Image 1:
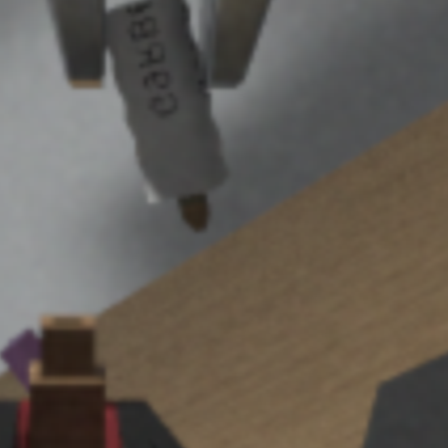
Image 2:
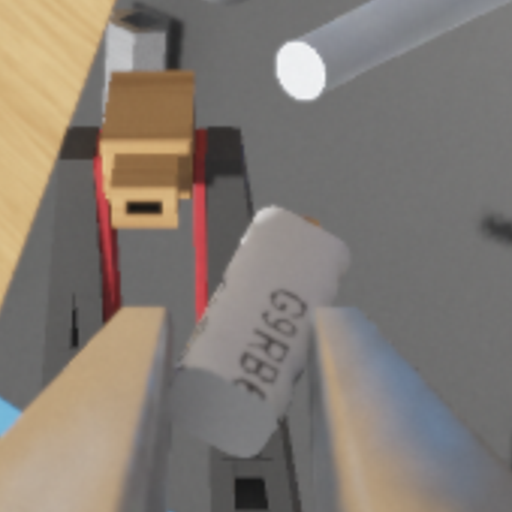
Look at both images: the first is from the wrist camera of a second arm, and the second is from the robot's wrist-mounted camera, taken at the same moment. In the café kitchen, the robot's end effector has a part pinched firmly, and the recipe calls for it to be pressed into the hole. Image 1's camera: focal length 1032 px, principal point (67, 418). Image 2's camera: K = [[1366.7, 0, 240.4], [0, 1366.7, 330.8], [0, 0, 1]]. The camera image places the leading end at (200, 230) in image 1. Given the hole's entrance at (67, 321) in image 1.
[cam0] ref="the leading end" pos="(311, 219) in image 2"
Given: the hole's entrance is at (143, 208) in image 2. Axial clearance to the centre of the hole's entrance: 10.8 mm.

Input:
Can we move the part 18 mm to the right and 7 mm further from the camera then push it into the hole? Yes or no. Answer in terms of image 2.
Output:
No. That move goes the wrong way. Swing the part's rear end 17.4 degrees to the right, pivoting on its leading end. Roll it 23.1 degrees anticlockwise, as seen from its rear end. Move the part 18 mm to the left and 7 mm further from the camera. Then push it straight in.

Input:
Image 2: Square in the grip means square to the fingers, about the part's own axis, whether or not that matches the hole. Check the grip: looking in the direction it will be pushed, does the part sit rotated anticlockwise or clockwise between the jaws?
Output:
It sits rotated clockwise between the jaws.

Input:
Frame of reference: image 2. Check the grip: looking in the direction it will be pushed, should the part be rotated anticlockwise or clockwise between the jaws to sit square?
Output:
It should be rotated anticlockwise between the jaws.

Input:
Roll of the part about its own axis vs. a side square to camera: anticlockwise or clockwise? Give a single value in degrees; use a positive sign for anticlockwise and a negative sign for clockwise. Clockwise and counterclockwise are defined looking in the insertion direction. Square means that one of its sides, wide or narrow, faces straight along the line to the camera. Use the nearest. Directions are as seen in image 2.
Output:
-4.3
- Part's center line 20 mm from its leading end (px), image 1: (161, 84)
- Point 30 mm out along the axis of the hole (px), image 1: (67, 90)
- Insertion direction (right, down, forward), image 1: [0.00, 0.91, 0.42]
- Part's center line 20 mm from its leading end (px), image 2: (254, 339)
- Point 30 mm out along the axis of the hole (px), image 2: (126, 389)
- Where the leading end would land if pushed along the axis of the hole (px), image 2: (307, 161)
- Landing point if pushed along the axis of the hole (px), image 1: (196, 306)
